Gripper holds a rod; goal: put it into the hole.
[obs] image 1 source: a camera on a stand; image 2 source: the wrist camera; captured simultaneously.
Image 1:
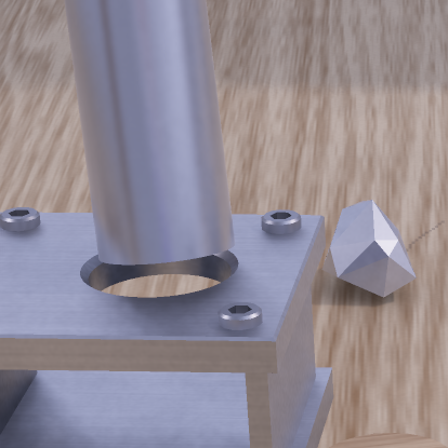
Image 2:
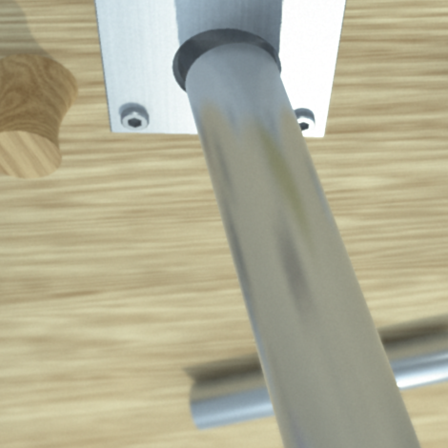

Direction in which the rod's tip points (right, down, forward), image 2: [-0.31, -0.74, 0.60]
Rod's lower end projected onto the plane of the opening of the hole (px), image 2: (232, 73)
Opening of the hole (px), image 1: (159, 267)
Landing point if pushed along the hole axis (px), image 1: (168, 265)
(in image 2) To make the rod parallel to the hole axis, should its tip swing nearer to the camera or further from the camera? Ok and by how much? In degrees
5° nearer
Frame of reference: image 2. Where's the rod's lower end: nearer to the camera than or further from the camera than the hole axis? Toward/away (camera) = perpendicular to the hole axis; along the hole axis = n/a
Further
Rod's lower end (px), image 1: (167, 251)
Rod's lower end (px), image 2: (232, 80)
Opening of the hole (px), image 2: (227, 69)
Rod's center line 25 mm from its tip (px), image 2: (260, 167)
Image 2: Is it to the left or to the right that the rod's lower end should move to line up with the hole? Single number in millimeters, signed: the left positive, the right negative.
0.9
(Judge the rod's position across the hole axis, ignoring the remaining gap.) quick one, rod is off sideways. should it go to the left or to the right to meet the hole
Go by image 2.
to the left
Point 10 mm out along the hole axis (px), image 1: (153, 200)
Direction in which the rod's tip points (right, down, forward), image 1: [0.08, 0.97, 0.24]
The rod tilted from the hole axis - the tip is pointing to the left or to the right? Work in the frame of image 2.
Left
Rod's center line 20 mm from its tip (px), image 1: (149, 108)
